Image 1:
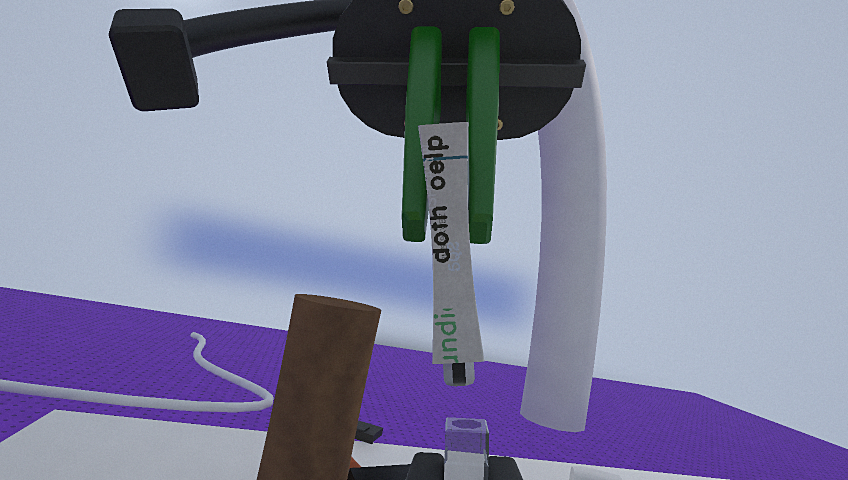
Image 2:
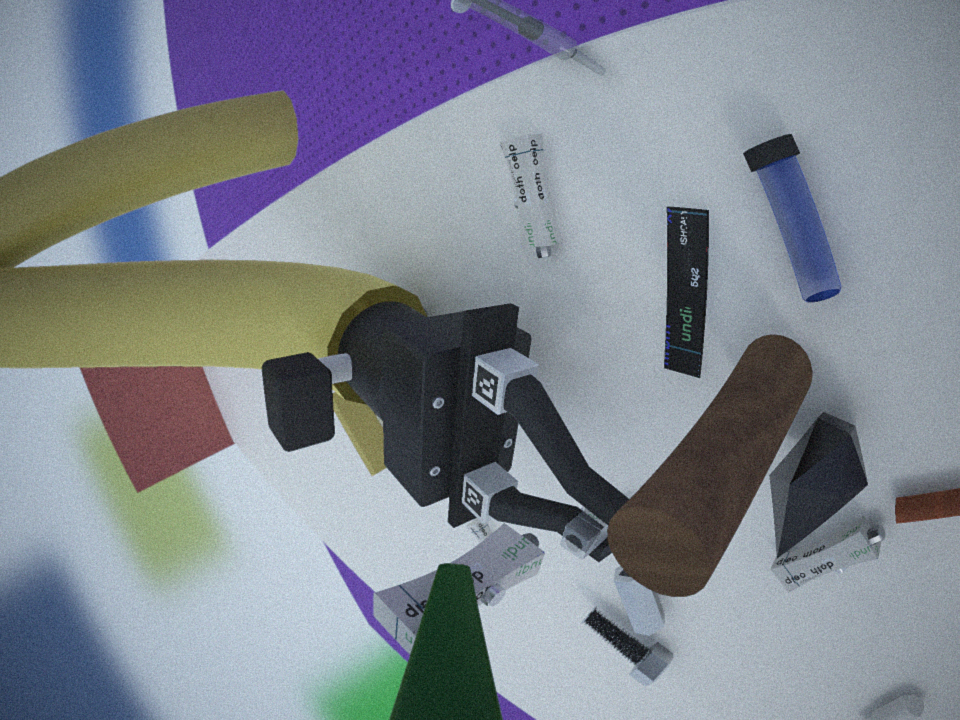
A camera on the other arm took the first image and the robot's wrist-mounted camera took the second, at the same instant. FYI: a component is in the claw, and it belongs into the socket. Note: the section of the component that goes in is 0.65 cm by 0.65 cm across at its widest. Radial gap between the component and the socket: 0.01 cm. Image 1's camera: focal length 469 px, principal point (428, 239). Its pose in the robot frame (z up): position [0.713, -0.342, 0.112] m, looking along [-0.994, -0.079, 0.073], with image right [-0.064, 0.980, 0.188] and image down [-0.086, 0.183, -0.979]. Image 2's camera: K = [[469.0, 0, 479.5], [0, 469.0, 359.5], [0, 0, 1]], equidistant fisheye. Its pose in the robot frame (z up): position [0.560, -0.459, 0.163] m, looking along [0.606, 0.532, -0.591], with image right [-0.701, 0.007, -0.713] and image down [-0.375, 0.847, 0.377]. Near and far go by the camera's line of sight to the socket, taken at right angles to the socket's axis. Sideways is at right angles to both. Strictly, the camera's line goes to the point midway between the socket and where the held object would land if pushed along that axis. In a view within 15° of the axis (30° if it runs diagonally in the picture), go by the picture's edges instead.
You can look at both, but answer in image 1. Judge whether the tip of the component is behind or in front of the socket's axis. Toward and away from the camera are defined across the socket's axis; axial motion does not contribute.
in front
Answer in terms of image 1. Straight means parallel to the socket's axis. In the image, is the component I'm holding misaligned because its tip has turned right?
Yes
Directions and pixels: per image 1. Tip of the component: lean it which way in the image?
Left
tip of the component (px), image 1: (459, 383)
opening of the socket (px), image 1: (466, 423)
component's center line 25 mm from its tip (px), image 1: (452, 265)
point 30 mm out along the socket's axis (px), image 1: (470, 291)
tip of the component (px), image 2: (532, 541)
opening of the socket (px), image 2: (573, 543)
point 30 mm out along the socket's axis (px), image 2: (511, 594)
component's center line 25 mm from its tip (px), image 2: (475, 577)
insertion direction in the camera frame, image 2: [0.71, -0.24, 0.67]
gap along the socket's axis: 11.0 mm
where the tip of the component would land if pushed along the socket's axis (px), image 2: (553, 524)
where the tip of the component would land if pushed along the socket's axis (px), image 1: (458, 436)
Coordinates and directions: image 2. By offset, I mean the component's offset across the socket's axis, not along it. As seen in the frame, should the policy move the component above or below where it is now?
Below
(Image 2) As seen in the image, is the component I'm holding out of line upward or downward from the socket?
upward
